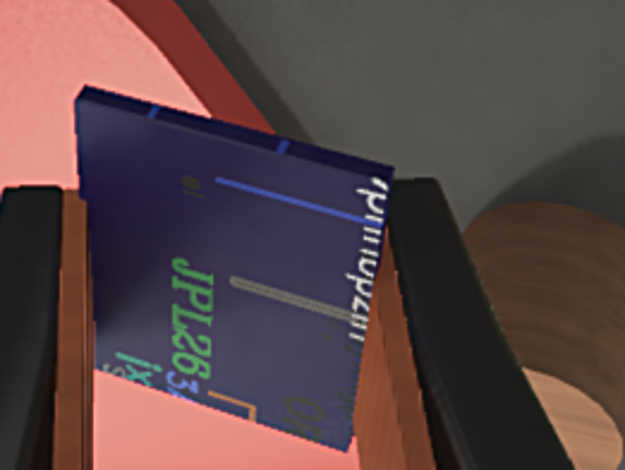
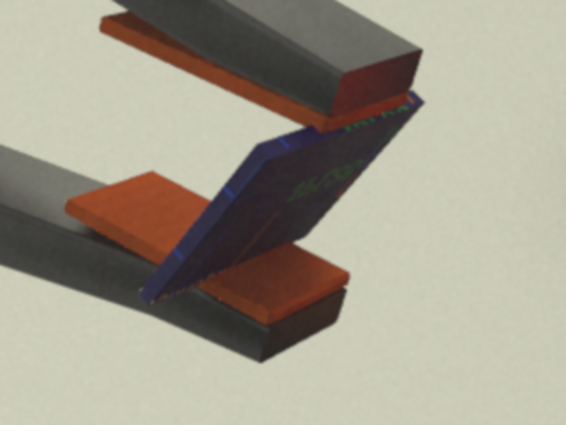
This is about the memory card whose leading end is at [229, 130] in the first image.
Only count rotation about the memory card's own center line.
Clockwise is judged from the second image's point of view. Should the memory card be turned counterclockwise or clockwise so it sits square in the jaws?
counterclockwise
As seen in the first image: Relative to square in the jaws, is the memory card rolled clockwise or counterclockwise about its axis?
clockwise
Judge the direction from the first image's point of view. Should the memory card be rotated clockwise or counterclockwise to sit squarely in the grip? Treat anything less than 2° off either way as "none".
counterclockwise
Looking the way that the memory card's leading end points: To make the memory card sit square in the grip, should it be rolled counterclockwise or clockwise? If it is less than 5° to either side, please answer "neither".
clockwise
